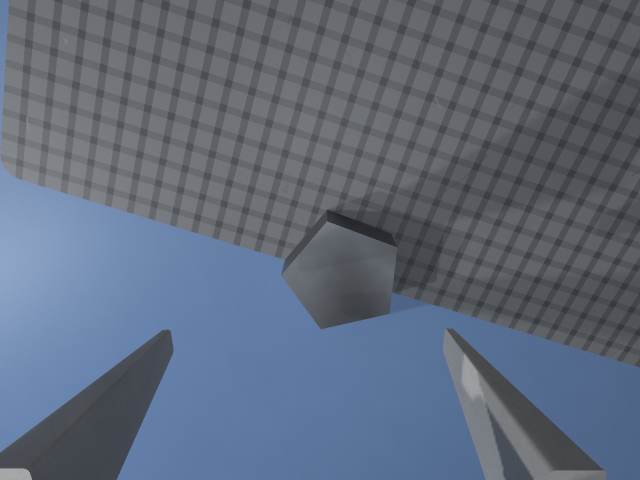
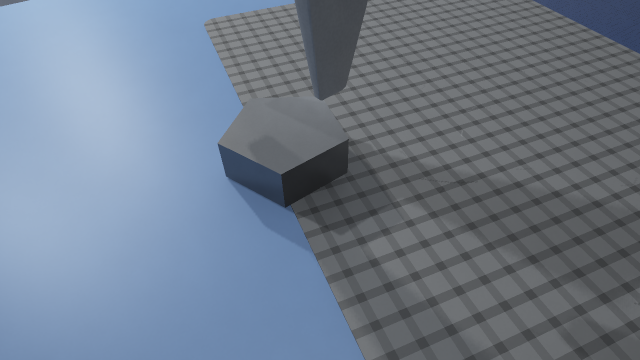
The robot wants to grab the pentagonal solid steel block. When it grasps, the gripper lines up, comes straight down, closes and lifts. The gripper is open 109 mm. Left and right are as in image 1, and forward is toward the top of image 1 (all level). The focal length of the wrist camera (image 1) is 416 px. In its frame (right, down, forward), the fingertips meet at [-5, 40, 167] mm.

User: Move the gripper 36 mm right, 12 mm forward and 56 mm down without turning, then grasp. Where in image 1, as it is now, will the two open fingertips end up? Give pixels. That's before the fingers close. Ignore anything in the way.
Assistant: [277, 260] and [488, 258]

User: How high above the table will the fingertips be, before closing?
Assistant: 5 mm

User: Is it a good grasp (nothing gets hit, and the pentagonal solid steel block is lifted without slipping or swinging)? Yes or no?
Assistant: Yes
